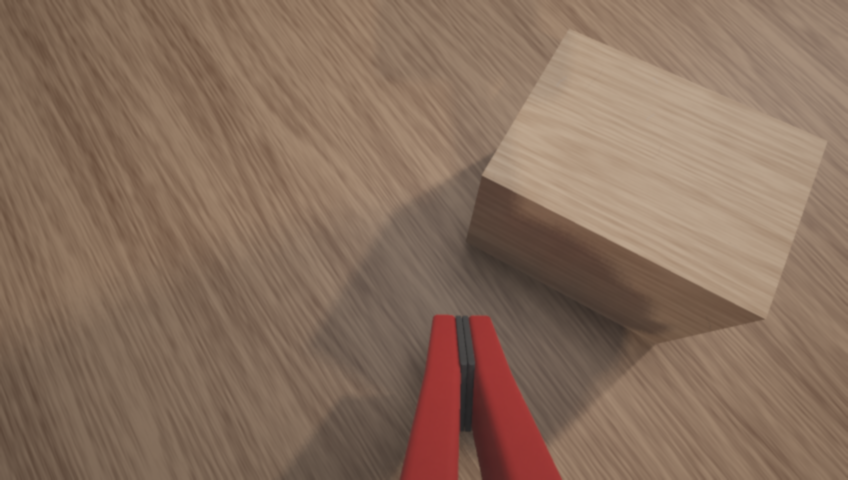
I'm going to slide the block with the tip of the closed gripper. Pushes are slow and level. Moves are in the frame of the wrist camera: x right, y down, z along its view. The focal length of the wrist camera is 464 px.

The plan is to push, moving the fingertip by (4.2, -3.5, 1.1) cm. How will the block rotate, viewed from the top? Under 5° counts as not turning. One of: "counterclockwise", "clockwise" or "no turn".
no turn
